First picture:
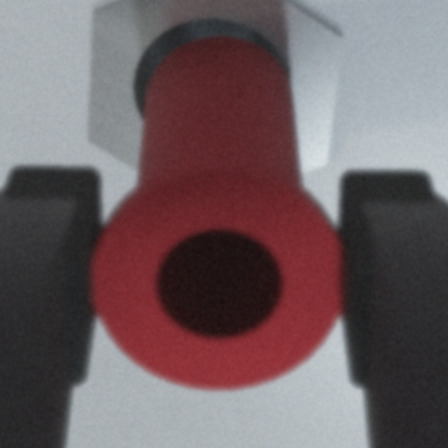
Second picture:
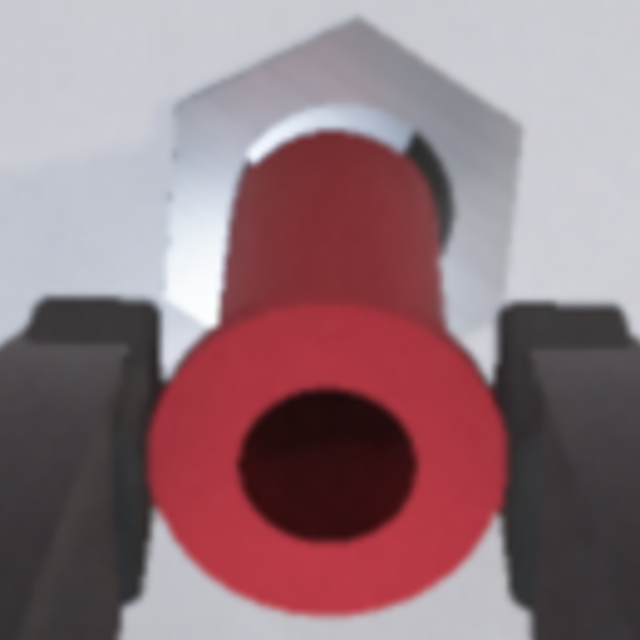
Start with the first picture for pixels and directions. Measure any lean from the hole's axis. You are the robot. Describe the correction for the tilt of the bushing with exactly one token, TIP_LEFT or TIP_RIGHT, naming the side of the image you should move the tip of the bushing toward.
TIP_RIGHT
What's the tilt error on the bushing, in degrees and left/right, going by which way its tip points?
3° left
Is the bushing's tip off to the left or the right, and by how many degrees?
The left, 3°
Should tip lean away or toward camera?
toward
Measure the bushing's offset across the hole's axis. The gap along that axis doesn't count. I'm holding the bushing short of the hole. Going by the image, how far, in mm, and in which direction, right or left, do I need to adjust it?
0.8 mm, left
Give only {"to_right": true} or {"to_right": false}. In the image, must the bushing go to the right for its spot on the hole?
{"to_right": false}
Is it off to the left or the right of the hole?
right
